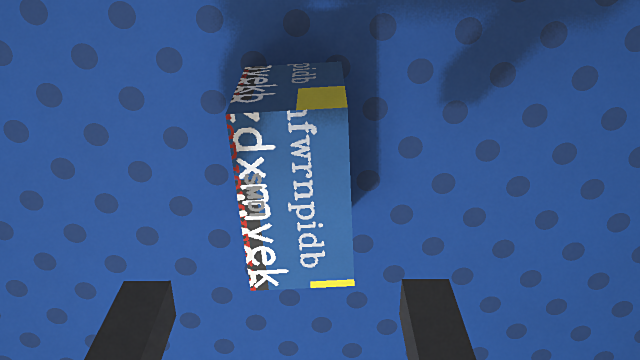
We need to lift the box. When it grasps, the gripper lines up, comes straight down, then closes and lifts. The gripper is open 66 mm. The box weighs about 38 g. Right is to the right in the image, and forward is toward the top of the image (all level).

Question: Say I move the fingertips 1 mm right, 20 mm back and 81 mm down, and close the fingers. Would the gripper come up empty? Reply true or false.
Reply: false

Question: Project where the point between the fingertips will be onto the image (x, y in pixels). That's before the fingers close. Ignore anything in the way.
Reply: (299, 213)
